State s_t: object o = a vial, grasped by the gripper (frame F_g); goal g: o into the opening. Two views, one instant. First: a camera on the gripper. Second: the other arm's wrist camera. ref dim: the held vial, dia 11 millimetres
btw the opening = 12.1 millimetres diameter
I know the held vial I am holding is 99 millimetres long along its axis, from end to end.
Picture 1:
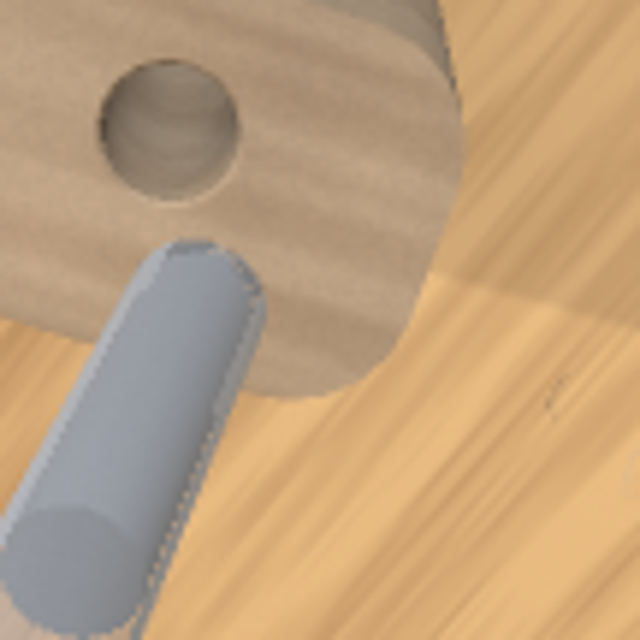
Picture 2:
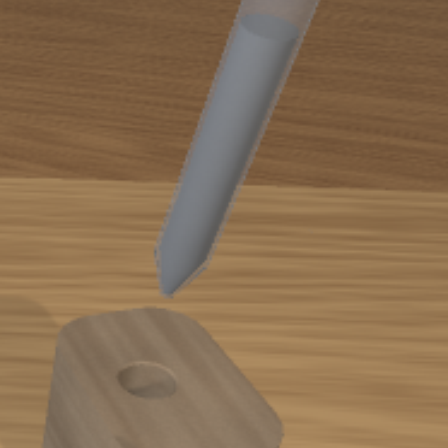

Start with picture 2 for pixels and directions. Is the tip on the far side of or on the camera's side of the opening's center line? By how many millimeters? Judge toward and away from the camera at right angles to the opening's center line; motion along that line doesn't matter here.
Far side, 7.0 mm
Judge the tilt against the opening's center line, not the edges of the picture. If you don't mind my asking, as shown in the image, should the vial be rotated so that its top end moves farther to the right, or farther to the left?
Its top end should move 7° farther to the left.
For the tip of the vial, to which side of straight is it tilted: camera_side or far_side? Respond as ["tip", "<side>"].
["tip", "far_side"]
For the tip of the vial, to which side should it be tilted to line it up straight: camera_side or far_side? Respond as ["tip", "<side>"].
["tip", "camera_side"]
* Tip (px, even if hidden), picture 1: (217, 262)
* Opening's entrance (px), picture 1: (170, 135)
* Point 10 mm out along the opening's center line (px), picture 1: (165, 171)
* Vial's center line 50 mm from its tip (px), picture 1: (90, 534)
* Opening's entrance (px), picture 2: (147, 379)
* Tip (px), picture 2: (166, 294)
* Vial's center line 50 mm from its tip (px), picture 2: (257, 60)
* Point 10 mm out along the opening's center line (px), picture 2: (156, 341)
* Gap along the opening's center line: 17.3 mm
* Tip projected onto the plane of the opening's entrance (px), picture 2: (151, 360)
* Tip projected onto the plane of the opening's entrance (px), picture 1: (222, 195)
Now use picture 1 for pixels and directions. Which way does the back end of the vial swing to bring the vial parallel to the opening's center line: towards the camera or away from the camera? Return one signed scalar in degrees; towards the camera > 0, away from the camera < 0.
2
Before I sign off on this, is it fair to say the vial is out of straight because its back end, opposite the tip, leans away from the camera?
Yes
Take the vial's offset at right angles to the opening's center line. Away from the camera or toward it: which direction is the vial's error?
Away from the camera.
